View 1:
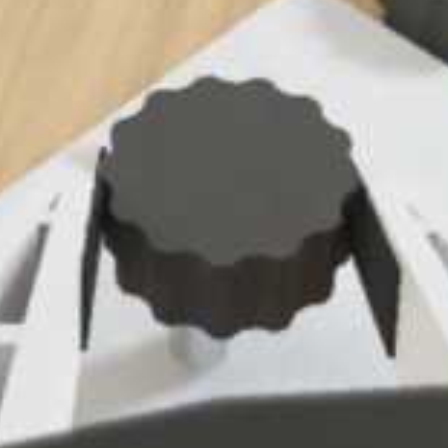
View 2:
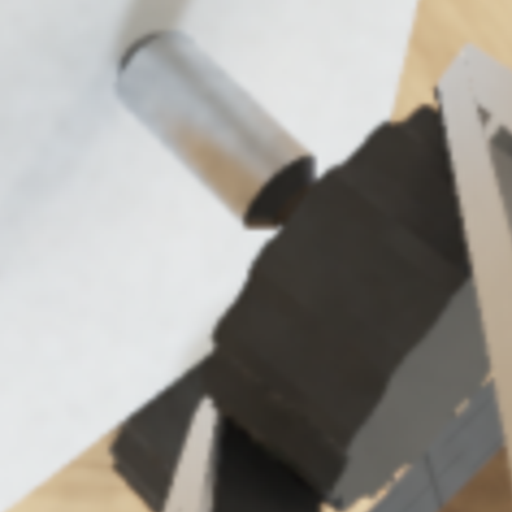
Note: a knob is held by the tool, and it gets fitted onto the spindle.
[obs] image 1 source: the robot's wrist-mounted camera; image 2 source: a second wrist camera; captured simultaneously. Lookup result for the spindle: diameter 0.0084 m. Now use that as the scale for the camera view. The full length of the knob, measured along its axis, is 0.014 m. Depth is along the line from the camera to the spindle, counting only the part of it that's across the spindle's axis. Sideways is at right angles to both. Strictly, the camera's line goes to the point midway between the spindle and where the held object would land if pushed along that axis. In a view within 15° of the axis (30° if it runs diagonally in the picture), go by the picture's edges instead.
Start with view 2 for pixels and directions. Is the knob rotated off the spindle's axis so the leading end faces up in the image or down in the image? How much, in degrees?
down, 6 degrees

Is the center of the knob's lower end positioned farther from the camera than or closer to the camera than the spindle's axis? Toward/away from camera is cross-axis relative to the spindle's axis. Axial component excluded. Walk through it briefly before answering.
View 2: leading end at [326, 257], spindle at [294, 206]
View 1: leading end at [227, 237], spindle at [211, 265]
Let g be the gap along the axis, d the offset away from view 2's camera, and s the offset downward in view 2
s ≈ 1.2 mm
In view 2 it looks 4.8 mm out along the axis: 0.94 g + 0.33 d = 4.8
In view 1 it looks 3.8 mm out along the axis: 0.59 g + 0.8 d - 0.12 s = 3.8
Solving: g = 4.6 mm, d = 1.6 mm
Answer: farther

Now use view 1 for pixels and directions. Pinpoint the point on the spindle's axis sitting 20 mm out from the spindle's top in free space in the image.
[228, 164]

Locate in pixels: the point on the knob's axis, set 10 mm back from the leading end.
[228, 184]

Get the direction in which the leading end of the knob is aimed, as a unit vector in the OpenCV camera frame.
[0.01, 0.74, 0.67]

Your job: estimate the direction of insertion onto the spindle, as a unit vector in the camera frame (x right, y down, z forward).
[-0.08, 0.71, 0.70]

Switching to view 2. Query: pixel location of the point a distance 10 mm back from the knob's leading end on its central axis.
[419, 331]

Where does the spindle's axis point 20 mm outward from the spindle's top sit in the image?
[466, 374]

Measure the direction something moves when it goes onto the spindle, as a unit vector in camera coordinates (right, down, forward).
[-0.68, -0.63, 0.37]

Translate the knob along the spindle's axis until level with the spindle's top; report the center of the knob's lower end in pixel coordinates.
[289, 221]

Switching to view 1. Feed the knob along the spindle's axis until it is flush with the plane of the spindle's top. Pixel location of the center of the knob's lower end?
[223, 258]

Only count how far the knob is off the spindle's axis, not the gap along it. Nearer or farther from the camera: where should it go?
nearer
